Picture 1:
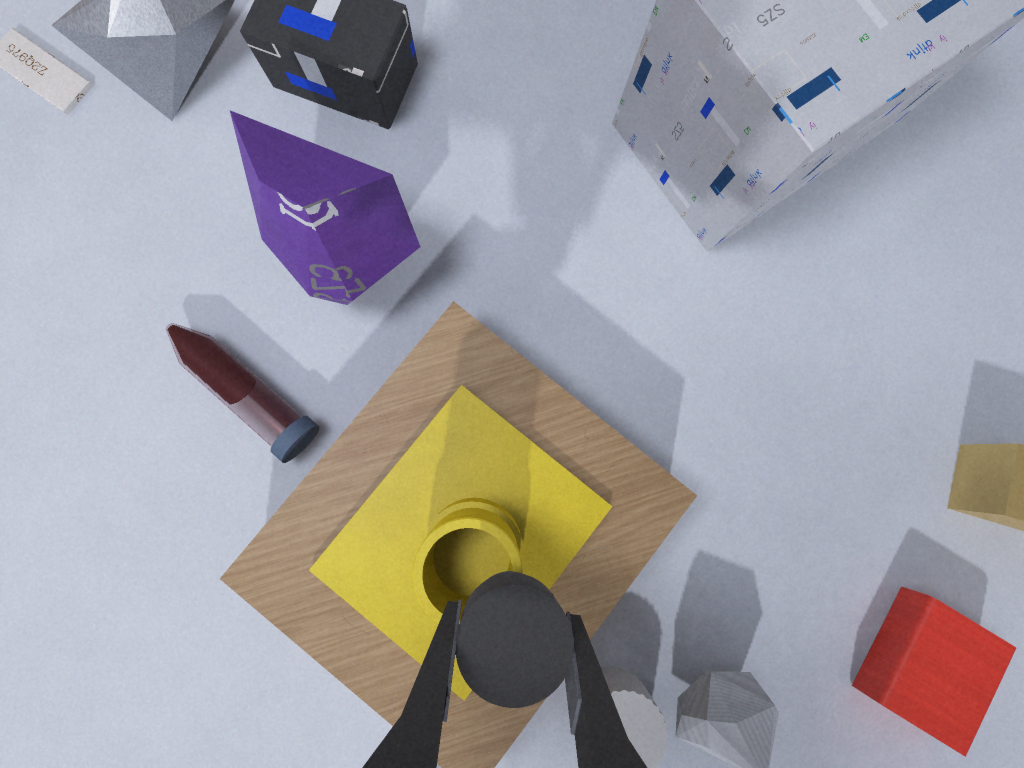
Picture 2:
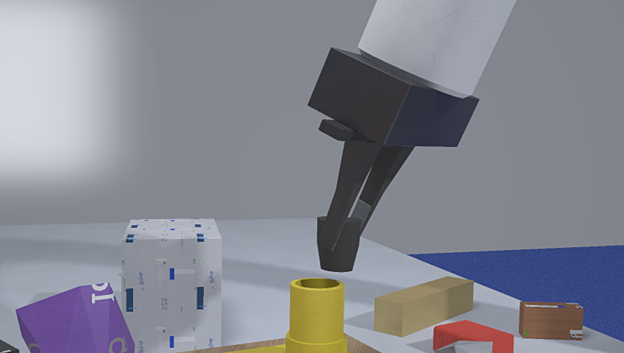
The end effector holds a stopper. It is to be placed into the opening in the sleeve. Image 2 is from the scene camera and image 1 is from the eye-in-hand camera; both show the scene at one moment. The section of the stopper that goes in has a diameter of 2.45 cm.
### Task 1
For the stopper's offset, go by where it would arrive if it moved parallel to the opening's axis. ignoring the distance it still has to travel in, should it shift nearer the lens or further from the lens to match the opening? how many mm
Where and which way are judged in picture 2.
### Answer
nearer the lens, 7.9 mm

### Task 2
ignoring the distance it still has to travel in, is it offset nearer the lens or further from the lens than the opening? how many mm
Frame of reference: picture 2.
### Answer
further from the lens, 7.9 mm

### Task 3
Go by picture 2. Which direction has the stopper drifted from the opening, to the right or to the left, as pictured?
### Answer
It has drifted to the right.

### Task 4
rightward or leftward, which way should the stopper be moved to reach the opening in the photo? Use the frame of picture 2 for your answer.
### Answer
leftward

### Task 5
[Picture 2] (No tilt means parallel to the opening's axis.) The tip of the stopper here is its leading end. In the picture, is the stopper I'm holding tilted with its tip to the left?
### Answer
Yes
